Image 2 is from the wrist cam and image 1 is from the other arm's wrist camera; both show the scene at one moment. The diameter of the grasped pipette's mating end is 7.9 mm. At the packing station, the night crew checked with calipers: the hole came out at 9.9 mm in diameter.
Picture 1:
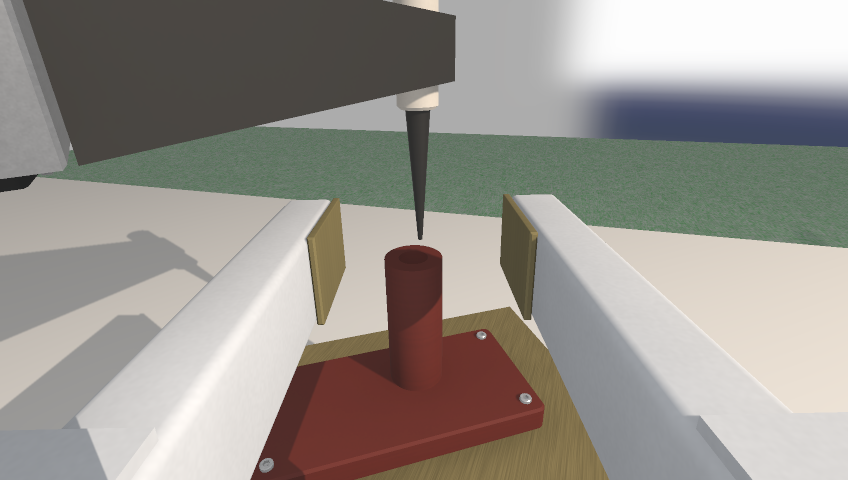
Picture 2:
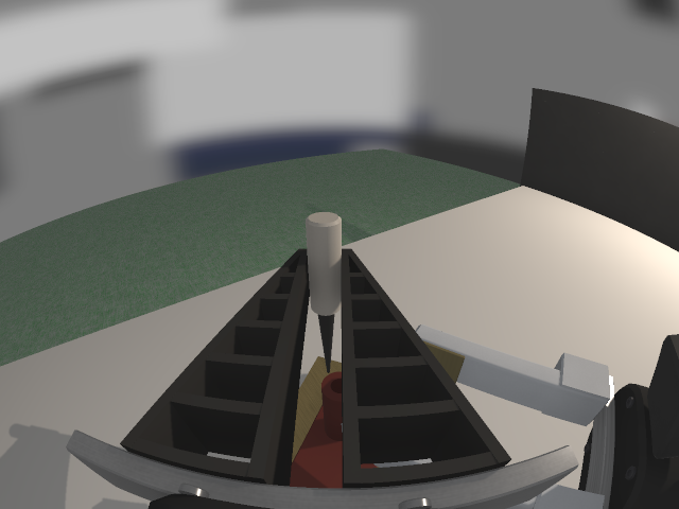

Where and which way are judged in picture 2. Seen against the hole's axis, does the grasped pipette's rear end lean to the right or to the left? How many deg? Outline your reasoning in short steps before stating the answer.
Bottom at (328, 371)
50 mm back along its center line: (325, 297)
If it were straight, that would be at (325, 297)
The difference has a component of 0.0 px to the left
At about 2.37 px/mm, that's 0.0 / 2.37 = 0.0 mm
Its rear end leans asin(0.0 / 50) = 0° that way
So: 0°
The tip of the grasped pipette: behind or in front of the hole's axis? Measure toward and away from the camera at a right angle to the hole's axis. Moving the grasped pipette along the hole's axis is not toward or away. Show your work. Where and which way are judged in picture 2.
Picture 2: bottom at (328, 371), hole at (340, 385)
Picture 1: bottom at (420, 239), hole at (413, 257)
Let g be the gap along the axis, d the offset away from picture 2's camera, and s the offset to the right in picture 2
s ≈ -5.9 mm
In picture 2 it looks 7.5 mm out along the axis: 0.58 g + 0.81 d + 0.03 s = 7.5
In picture 1 it looks 6.4 mm out along the axis: 0.89 g + 0.27 d - 0.36 s = 6.4
Solving: g = 2.5 mm, d = 7.7 mm
So: Behind
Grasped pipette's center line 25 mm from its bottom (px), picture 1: (418, 169)
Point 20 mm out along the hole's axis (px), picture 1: (411, 200)
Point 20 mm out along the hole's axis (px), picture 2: (340, 361)
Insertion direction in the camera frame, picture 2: [0.00, 0.88, 0.48]
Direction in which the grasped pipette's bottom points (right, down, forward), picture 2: [0.00, 0.88, 0.48]
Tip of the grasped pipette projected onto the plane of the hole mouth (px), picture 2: (328, 374)
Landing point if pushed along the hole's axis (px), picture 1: (420, 245)
